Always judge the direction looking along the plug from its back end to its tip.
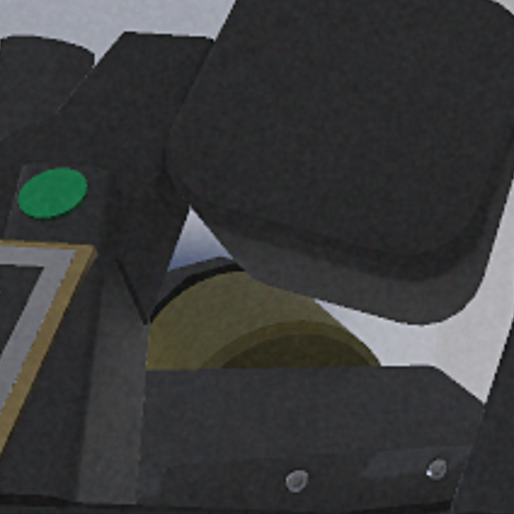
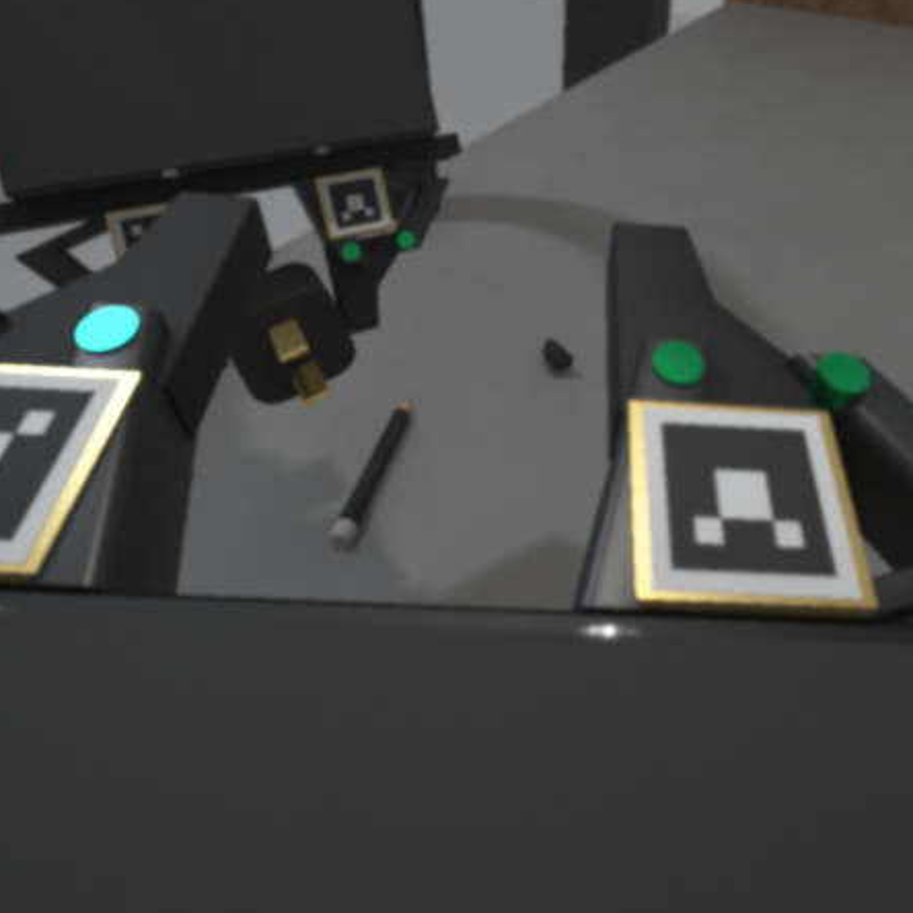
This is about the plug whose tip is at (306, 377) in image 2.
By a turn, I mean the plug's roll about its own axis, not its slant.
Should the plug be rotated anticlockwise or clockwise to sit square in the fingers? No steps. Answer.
anticlockwise
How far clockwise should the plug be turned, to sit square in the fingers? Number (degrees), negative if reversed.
-12.6
